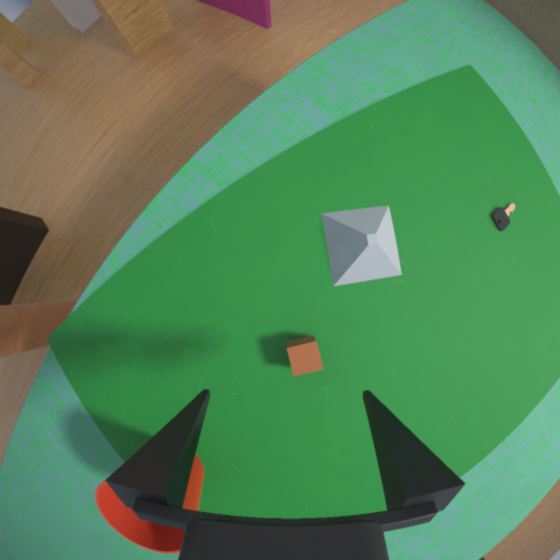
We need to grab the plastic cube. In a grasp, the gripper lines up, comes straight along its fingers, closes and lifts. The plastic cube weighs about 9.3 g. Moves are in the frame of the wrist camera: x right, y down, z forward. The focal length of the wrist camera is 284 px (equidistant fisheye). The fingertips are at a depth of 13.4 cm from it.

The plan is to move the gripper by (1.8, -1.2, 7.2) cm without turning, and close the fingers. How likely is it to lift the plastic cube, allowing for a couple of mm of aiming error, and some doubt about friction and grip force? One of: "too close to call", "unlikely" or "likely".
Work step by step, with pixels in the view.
Open fingertips: (255, 341) and (359, 340)
Their height above the table: 1.4 cm
Way in: clear.
The fingers overlap it by 0.9 cm from their tips.
Width at the pads: 2.2 cm
Once gripped, the pads press on it about 5° from head-on.
Weight: about 9.3 g
Center of mass: (304, 355)
The pads can hold that.
Answer: likely
